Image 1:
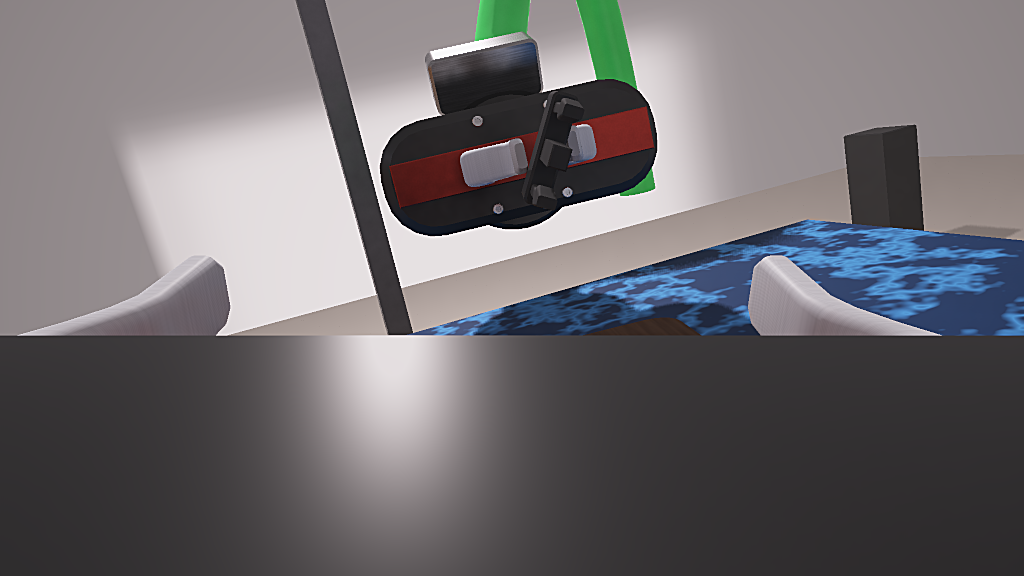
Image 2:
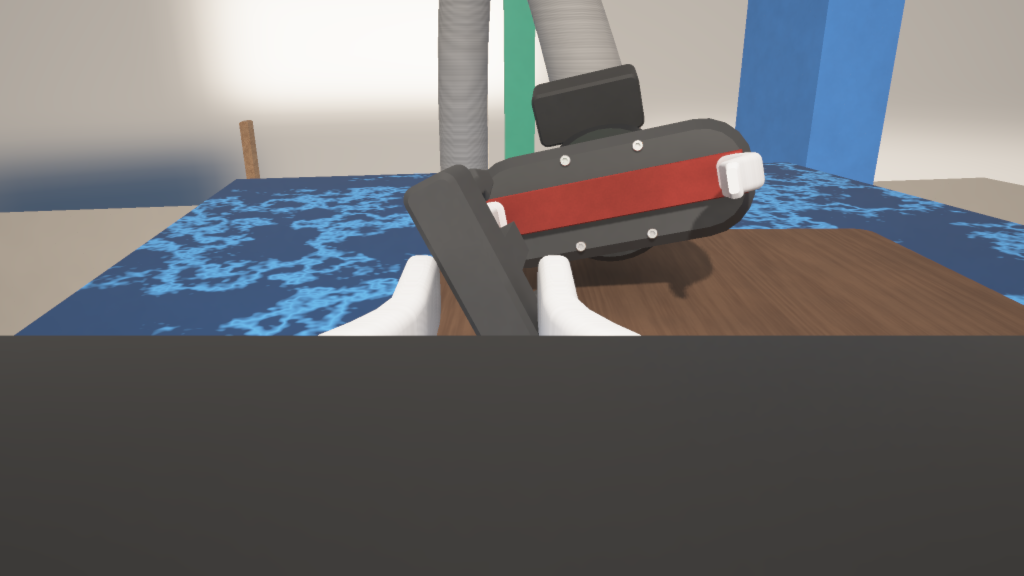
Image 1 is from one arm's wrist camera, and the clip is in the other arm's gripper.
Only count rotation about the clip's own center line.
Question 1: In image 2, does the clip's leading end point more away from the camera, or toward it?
Away
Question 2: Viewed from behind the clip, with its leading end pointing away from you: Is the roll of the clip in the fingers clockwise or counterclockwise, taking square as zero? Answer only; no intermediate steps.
Counterclockwise
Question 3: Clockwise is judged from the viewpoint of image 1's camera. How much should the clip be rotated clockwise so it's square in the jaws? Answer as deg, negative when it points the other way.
-28
